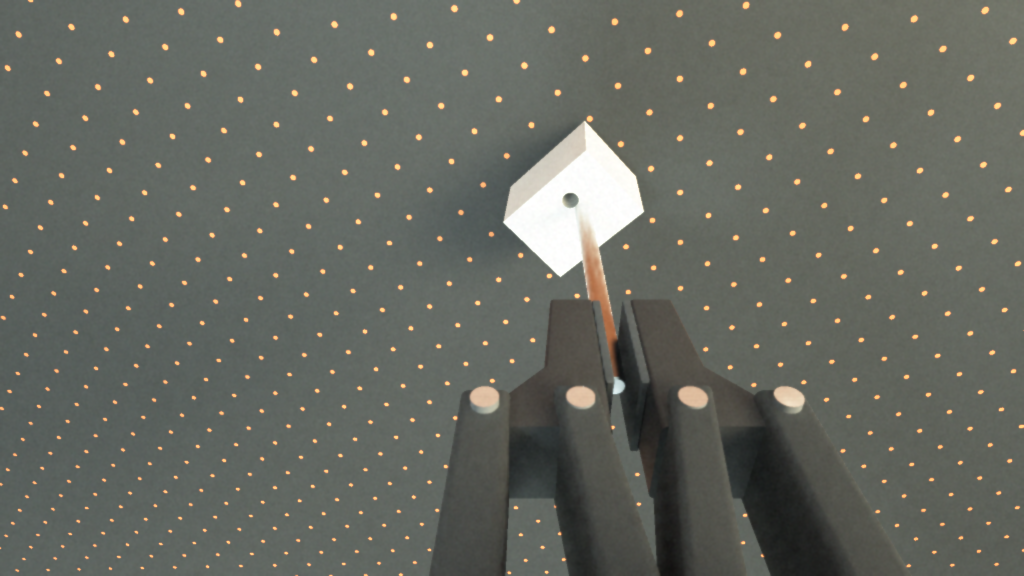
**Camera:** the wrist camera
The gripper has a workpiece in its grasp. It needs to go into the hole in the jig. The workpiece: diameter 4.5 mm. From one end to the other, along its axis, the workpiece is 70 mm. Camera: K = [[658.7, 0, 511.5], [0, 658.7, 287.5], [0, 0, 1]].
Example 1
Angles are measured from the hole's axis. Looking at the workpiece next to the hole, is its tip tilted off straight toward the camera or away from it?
Its tip is tilted off toward the camera.
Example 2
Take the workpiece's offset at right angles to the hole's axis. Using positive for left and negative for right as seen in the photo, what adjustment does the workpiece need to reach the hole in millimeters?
+3.3 mm
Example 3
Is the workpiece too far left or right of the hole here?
right
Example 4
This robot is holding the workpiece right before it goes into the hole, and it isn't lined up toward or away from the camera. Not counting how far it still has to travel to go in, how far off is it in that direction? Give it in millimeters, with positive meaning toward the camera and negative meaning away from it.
-1.3 mm
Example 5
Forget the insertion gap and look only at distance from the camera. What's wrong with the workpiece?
Too far from the camera.
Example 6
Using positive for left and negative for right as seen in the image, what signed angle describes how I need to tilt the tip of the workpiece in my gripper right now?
-4°
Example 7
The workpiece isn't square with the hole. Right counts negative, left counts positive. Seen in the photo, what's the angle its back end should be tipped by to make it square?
4°
